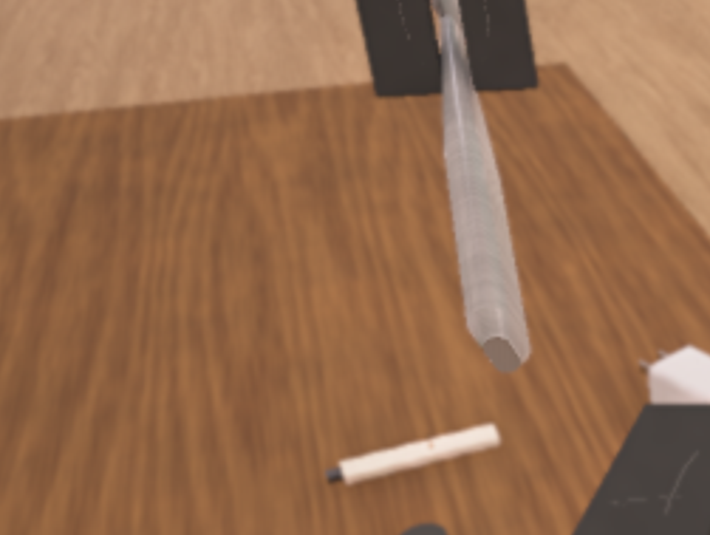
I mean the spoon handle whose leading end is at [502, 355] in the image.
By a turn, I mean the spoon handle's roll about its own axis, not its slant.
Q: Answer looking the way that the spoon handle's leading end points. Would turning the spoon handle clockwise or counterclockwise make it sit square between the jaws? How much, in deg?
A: 16° counterclockwise
